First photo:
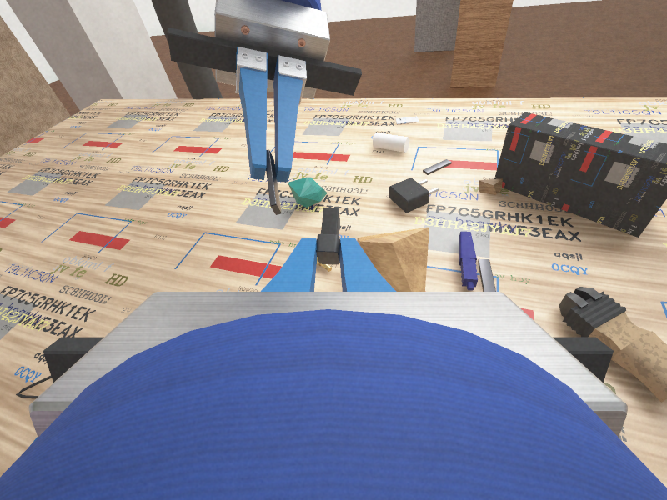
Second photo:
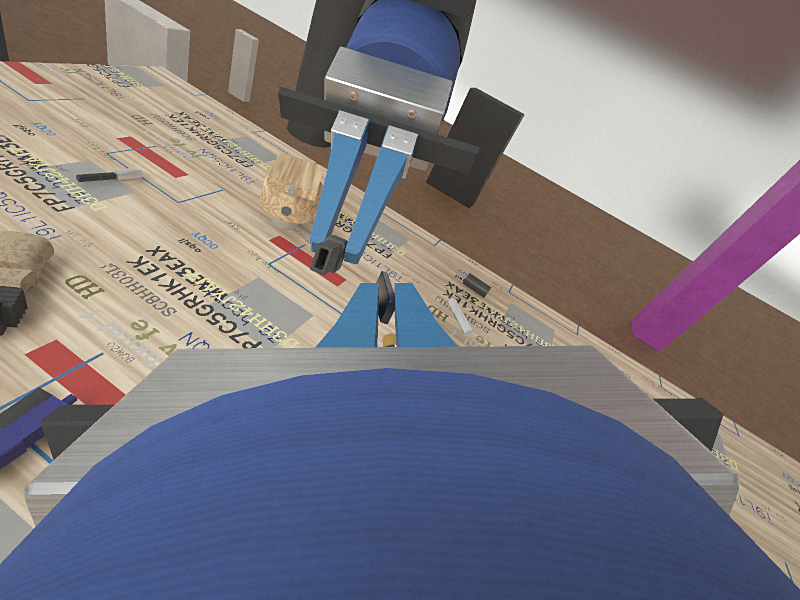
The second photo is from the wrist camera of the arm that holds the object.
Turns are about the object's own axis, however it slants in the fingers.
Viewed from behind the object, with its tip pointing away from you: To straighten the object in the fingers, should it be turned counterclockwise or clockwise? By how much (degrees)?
counterclockwise, 26°
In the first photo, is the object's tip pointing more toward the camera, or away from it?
toward
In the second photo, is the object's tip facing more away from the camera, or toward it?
away
